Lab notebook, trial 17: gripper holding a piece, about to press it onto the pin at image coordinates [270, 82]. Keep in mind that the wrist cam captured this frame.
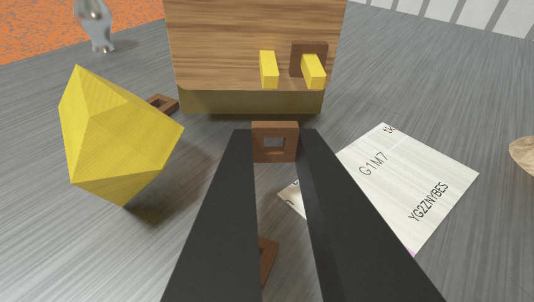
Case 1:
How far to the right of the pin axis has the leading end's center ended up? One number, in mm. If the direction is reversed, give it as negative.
-2.3
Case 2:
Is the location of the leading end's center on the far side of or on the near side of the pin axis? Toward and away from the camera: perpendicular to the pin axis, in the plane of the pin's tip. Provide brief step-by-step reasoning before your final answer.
Leading end at (273, 138), pin at (270, 82)
Gap along the axis ≈ 25.0 mm
Pushed straight on, it lands at (268, 101)
Its miss has a component of 18.9 px to the far side
Scale that way ≈ 2.09 px/mm
Offset = 18.9 / 2.09 = 9.0 mm
So: Far side
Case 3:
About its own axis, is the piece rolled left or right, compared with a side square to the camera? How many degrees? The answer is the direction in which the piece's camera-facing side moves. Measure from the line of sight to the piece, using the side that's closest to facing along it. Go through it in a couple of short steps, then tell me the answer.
Across its leading end, its midline runs from (250, 138) to (295, 138)
Square to the camera, that would run from (251, 141) to (295, 135)
So it's rolled about 10° right
So: Right, 10°
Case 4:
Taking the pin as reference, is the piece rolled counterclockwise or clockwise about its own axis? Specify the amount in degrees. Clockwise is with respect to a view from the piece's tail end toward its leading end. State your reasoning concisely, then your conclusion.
Across its leading end, its midline runs from (250, 138) to (295, 138)
Matched to the pin, that would run from (250, 138) to (295, 138)
So it's rolled about 0°
So: 0°
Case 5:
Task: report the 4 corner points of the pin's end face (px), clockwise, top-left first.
(264, 76), (278, 76), (277, 88), (263, 88)
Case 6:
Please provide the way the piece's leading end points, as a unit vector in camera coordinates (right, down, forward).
[-0.07, -0.66, 0.75]
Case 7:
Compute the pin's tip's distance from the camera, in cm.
12.3 cm
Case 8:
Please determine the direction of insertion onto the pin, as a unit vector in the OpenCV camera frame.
[-0.07, -0.66, 0.75]
